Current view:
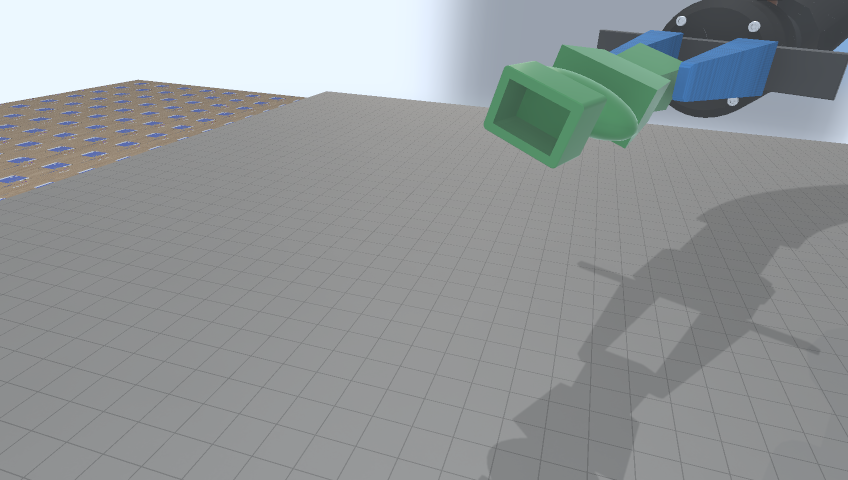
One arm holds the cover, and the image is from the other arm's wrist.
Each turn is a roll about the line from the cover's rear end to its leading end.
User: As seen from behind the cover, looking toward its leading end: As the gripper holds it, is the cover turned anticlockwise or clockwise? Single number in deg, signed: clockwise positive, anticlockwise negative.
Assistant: -17
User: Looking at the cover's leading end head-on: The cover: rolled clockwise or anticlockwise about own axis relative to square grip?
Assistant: clockwise
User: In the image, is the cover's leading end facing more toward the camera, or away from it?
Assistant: toward
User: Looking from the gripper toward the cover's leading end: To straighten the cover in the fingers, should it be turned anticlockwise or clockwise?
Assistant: clockwise
